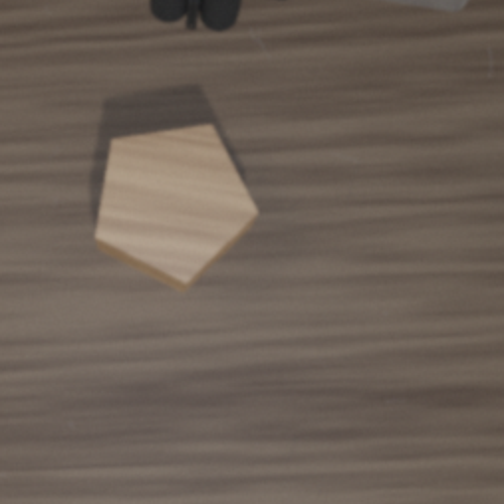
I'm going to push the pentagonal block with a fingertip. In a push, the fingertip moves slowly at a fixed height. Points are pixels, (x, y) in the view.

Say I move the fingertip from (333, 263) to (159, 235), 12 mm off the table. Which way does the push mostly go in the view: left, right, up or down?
left

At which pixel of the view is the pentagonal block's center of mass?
(171, 206)

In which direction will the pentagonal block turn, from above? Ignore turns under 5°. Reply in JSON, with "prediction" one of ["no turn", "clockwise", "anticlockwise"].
{"prediction": "clockwise"}
